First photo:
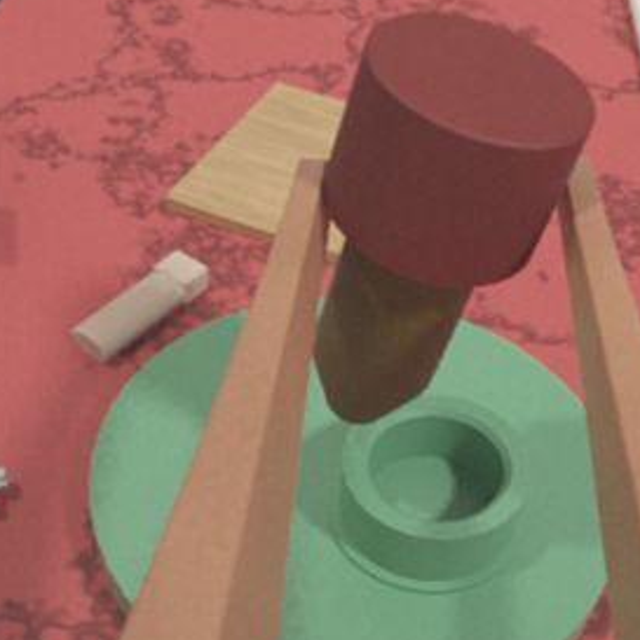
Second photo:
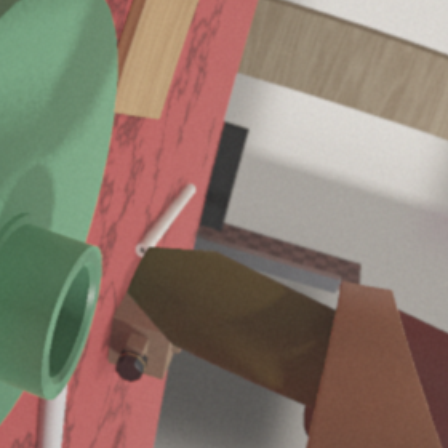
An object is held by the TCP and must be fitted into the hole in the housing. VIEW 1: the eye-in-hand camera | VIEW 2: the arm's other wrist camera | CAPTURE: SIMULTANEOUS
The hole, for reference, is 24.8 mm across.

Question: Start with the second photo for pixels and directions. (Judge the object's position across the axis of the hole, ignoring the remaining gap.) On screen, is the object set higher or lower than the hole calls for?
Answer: higher

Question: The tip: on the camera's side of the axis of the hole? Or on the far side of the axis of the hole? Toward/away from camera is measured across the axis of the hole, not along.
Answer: camera's side

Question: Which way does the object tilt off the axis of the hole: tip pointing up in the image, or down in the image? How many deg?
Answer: up, 9°

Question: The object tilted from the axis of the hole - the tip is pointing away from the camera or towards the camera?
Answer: towards

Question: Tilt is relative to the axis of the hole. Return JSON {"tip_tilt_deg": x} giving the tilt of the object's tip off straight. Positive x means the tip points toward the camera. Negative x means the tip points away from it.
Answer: {"tip_tilt_deg": 6}

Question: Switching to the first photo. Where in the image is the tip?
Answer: (355,401)

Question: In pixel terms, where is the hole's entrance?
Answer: (437,462)

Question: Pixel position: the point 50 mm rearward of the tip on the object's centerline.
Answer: (438,189)

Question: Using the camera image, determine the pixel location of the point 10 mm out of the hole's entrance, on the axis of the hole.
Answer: (443,429)

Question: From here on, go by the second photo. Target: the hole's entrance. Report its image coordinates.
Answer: (73,323)

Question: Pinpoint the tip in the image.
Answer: (138,269)

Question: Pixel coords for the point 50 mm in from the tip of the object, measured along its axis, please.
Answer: (355,373)

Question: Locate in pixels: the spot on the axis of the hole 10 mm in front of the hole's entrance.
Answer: (116,338)

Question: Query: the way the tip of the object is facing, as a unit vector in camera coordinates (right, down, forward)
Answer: [-0.87, -0.45, -0.20]

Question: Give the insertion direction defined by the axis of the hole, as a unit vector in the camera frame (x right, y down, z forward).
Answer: [-0.95, -0.29, -0.14]

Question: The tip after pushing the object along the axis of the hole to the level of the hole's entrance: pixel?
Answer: (87,252)

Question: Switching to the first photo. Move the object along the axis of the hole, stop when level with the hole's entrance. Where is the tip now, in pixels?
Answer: (352,439)

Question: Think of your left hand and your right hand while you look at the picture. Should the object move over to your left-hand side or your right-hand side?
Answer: It should move over to the right-hand side.

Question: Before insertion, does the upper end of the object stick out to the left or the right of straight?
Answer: right
